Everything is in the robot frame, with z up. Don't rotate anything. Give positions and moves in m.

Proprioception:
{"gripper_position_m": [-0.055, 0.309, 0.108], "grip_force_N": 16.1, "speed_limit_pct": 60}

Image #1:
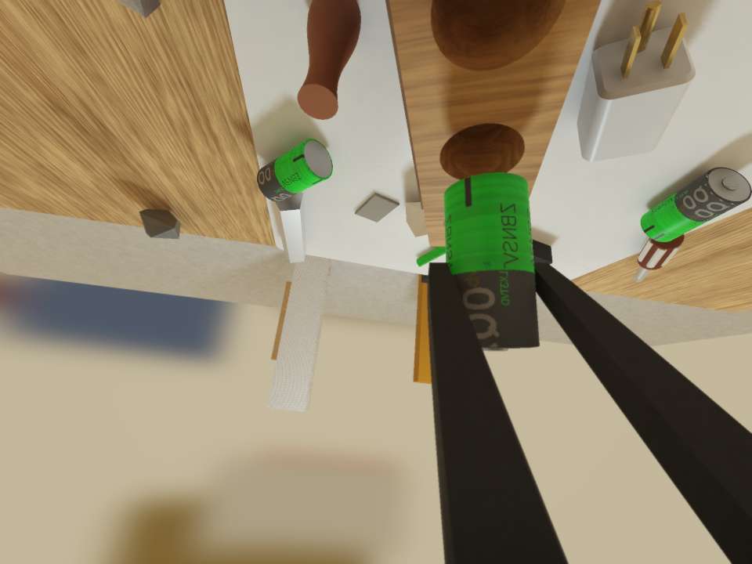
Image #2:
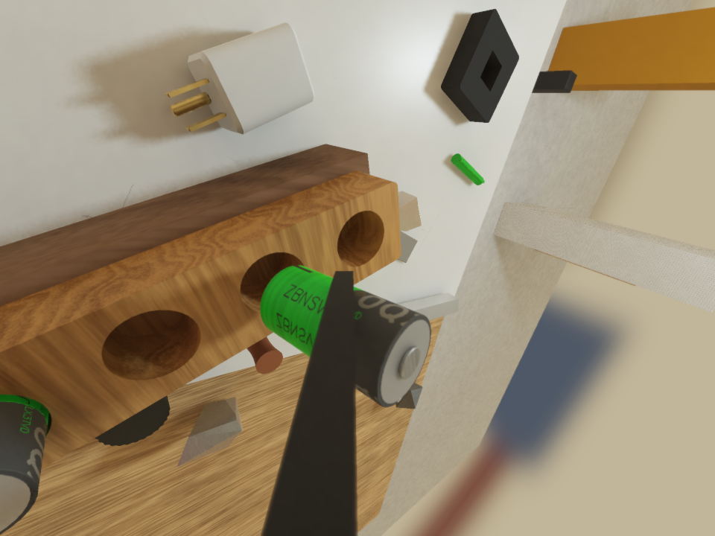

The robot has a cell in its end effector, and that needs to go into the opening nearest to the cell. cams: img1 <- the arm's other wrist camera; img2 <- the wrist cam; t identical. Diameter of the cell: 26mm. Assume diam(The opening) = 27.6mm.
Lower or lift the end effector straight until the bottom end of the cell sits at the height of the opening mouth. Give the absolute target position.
[-0.055, 0.309, 0.094]
